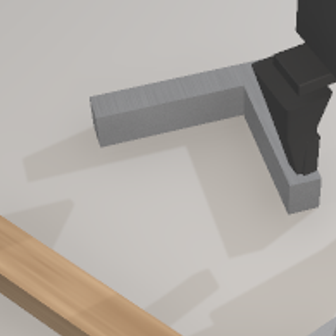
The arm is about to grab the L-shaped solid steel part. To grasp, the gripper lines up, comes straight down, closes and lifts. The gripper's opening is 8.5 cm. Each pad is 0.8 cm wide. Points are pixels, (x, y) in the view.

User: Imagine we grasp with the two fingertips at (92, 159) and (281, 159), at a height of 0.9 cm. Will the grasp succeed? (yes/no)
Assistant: no
